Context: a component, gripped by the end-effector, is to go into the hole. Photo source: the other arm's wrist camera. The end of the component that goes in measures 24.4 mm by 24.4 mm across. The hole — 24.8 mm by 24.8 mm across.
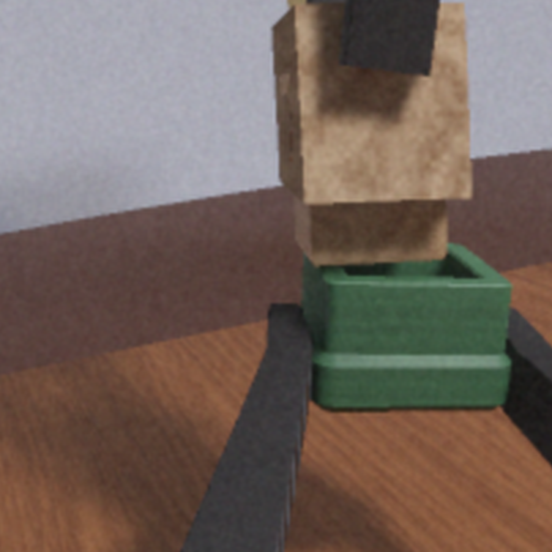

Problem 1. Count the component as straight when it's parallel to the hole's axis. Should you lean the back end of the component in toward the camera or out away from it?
toward

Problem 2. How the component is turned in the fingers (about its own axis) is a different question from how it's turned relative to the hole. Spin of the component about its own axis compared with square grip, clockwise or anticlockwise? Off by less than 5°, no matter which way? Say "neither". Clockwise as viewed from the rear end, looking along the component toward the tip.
neither

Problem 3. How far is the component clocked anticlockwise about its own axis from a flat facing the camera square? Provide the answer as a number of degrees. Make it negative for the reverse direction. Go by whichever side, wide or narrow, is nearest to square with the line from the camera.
11

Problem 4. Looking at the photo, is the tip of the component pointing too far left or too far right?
It's pointing too far right.

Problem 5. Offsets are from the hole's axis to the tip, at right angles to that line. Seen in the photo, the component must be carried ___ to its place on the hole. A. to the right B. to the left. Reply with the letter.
A

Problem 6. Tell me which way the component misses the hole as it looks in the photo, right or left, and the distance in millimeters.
Left, 6.8 millimeters

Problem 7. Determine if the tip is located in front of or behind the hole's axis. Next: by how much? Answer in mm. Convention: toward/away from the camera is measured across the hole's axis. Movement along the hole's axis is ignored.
Hard to tell from this view: somewhere between 10.0 mm in front and 0.0 mm. A closer look or another angle would help.

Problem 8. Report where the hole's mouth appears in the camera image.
x=401, y=260

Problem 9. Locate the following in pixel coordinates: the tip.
x=366, y=252

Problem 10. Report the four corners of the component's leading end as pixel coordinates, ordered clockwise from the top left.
x=299, y=245, x=411, y=240, x=442, y=259, x=314, y=266

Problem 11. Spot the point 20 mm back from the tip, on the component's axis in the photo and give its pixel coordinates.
x=363, y=145

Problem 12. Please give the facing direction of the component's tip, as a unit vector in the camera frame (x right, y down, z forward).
[0.06, 0.96, 0.26]

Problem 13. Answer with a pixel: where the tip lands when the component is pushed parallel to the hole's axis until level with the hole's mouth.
x=366, y=260

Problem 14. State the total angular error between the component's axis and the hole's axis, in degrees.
5
